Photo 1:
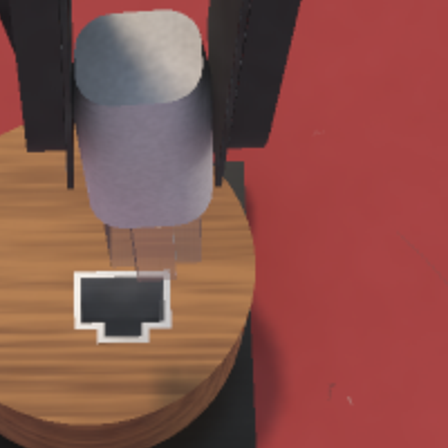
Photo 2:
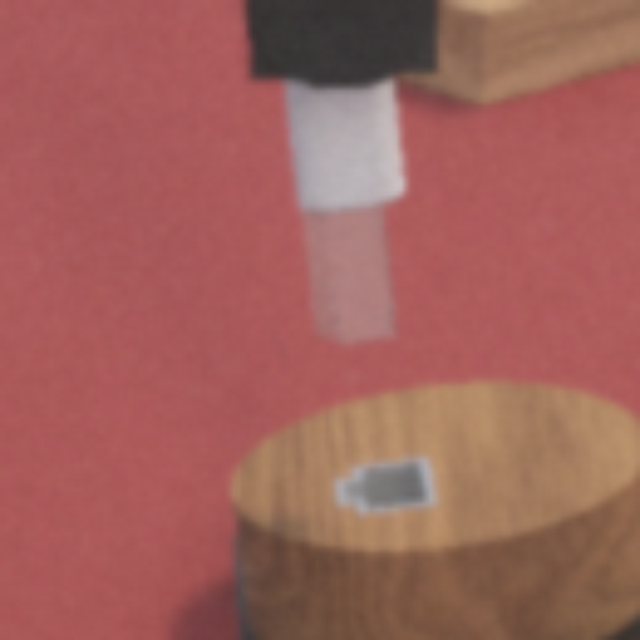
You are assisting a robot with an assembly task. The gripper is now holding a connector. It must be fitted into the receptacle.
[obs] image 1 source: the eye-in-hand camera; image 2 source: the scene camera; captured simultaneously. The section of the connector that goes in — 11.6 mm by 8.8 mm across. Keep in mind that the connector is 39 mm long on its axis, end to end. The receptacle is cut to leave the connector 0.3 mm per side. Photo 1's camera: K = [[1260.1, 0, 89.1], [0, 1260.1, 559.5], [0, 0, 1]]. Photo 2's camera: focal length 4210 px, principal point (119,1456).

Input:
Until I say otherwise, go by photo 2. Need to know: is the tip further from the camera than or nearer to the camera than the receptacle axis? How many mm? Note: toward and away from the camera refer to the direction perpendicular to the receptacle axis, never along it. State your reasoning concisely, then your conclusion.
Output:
Photo 2: tip at (364,328), receptacle at (393,486)
Photo 1: tip at (156,242), receptacle at (122,299)
Let g be the gap along the axis, d the offset away from photo 2's camera, and s the offset to the right in photo 2
s ≈ -1.5 mm
In photo 2 it looks 17.8 mm out along the axis: 0.92 g + 0.38 d = 17.8
In photo 1 it looks 4.0 mm across the axis (right is positive): -1.0 d - 0.04 s = 4.0
Solving: g = 21.0 mm, d = -3.9 mm
Final answer: nearer, 3.9 mm
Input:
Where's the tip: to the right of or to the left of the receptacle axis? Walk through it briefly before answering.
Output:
Tip at (364,328), receptacle at (393,486)
Gap along the axis ≈ 20.9 mm
Pushed straight in, it lands at (382,500)
Its miss has a component of 12.6 px to the left
Scale that way ≈ 8.57 px/mm
Offset = 12.6 / 8.57 = 1.5 mm
Final answer: left
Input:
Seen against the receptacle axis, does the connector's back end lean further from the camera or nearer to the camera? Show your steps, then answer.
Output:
Tip at (364,328)
20 mm back along its center line: (345,150)
If it were straight, that would be at (346,155)
The difference has a component of 5.2 px further from the camera
At about 2.92 px/mm, that's 5.2 / 2.92 = 1.8 mm
Its back end leans asin(1.8 / 20) = 5° that way, so its tip points nearer to the camera
Final answer: further
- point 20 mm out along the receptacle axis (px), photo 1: (125,234)
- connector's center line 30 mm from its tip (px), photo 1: (143,111)
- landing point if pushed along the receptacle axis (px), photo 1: (149,309)
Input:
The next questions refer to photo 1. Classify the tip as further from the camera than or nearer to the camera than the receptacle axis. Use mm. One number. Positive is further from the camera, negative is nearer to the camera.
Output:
-1.2
